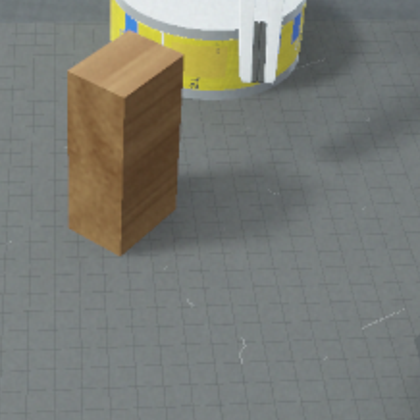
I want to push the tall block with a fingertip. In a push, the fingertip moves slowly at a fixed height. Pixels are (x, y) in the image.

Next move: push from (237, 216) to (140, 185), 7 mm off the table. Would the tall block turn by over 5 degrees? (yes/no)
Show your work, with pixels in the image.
In the image, it goes mostly left.
The center of mass is at (124, 143). Projected to the push's height, it's at (123, 203).
The push's line passes above the center of mass.
Pushing left, above the center of mass, turns it counterclockwise.
Answer: yes
